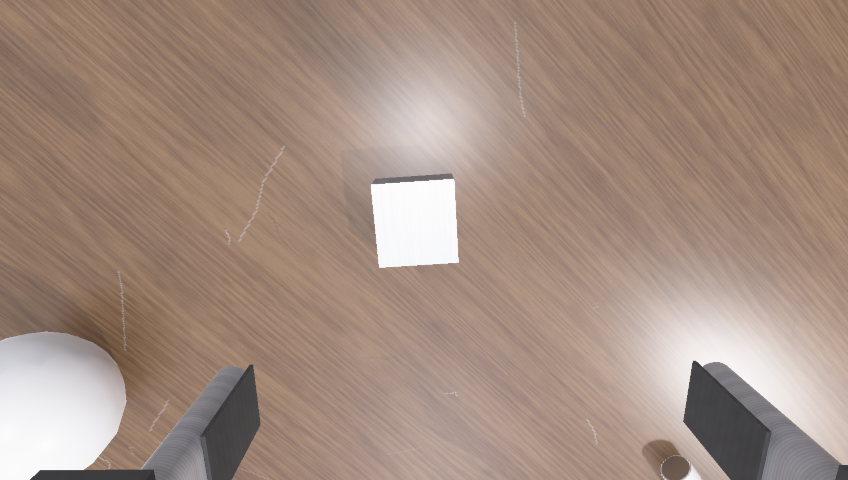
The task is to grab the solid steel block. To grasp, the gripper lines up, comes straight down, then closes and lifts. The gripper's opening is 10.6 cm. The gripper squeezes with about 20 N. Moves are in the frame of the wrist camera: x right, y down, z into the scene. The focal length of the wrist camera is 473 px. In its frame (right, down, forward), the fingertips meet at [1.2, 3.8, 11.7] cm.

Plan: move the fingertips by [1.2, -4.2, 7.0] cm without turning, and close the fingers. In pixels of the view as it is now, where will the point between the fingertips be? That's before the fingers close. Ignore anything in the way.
[485, 229]

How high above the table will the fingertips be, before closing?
1.0 cm

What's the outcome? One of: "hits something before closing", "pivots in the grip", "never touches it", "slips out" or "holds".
holds
